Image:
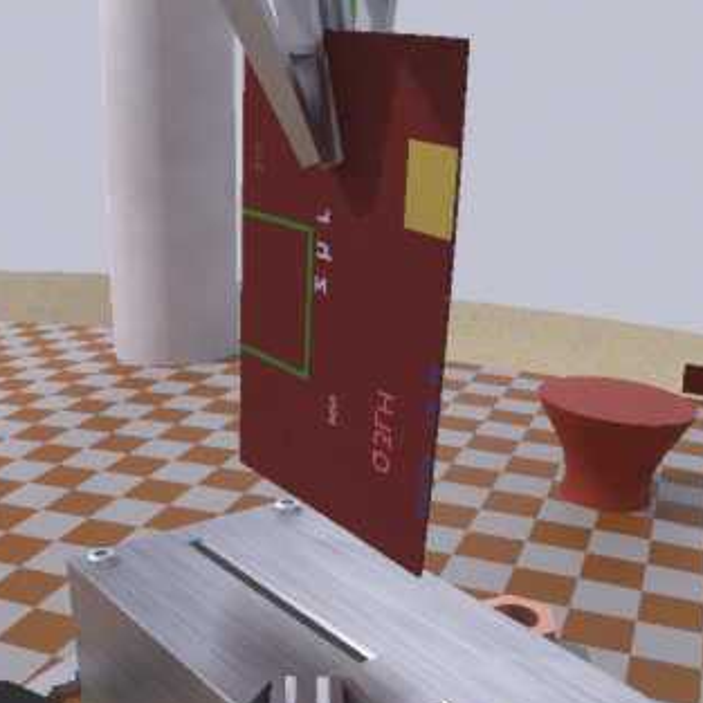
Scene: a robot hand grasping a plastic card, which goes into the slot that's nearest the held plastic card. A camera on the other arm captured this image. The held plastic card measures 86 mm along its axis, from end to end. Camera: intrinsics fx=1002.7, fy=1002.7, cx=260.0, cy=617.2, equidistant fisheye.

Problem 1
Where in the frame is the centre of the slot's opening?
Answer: [271, 593]
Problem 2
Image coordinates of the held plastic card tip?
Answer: [321, 513]
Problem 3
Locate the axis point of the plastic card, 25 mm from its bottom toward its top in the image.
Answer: [328, 386]
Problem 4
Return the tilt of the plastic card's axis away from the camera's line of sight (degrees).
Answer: 62
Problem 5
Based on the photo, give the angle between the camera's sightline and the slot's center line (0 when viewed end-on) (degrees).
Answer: 62
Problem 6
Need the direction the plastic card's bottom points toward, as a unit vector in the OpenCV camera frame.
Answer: [-0.02, 0.83, 0.55]
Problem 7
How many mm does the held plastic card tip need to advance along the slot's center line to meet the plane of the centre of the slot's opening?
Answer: 14 mm
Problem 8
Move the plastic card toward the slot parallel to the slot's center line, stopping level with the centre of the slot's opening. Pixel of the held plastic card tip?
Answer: [320, 580]
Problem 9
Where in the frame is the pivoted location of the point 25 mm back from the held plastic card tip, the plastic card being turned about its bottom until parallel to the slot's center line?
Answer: [324, 383]
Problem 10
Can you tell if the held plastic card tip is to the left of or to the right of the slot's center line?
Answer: Right
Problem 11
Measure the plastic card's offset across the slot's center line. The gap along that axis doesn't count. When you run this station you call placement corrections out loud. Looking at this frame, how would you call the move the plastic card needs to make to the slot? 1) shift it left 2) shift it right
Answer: 1
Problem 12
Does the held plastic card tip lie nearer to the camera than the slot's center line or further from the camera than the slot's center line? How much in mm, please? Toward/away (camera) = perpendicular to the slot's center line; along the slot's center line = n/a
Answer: 6 mm further
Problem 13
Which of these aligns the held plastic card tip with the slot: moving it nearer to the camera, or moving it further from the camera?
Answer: Nearer
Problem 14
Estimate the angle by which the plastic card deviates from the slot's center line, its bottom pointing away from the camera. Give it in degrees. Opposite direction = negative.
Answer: 4
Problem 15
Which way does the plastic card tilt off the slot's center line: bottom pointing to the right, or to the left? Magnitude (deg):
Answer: 1° left
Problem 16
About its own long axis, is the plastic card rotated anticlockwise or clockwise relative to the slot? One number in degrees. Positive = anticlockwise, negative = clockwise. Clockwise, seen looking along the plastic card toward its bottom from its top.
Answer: 1
